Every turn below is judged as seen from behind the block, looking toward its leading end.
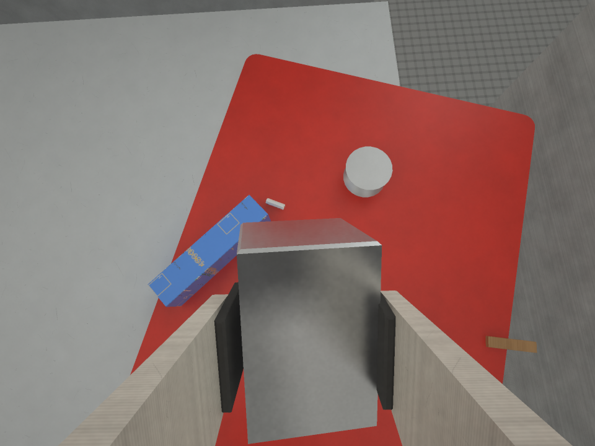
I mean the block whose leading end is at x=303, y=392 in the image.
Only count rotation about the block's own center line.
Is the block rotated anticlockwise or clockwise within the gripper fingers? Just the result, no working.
Anticlockwise

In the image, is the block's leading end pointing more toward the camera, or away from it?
Away

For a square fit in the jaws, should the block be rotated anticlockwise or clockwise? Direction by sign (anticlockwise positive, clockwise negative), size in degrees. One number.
-8.8
